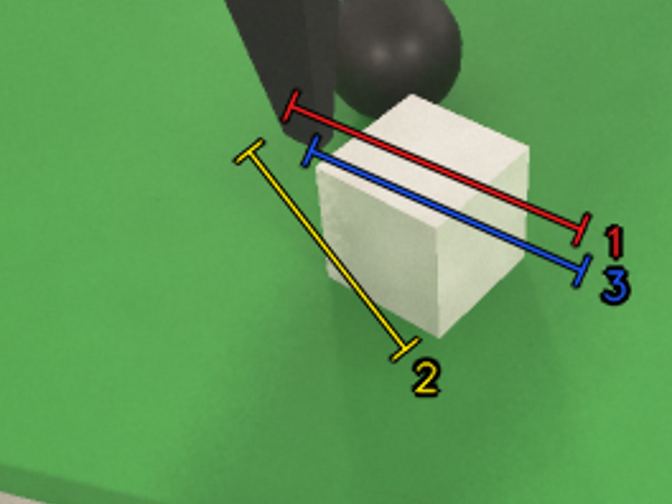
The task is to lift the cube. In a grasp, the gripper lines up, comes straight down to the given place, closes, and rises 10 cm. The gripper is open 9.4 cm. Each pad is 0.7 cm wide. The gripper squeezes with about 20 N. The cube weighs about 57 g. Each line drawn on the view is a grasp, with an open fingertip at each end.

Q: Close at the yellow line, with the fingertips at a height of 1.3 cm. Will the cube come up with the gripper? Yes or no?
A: No
